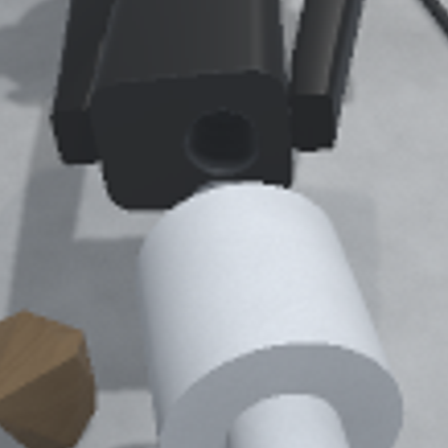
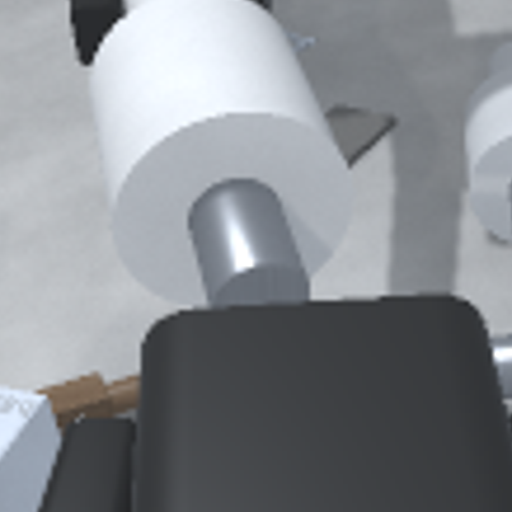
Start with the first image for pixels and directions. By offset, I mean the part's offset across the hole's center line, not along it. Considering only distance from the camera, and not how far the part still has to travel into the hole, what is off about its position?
It is too far from the camera
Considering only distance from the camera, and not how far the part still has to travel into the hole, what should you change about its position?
Move it closer to the camera
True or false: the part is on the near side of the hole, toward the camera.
False
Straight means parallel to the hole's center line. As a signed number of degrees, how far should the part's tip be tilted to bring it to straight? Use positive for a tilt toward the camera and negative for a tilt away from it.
+2°
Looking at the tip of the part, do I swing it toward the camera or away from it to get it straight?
Toward
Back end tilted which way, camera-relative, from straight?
Toward the camera.
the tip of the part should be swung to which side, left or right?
right
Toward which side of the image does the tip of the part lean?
Left
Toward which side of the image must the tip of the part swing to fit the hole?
Right
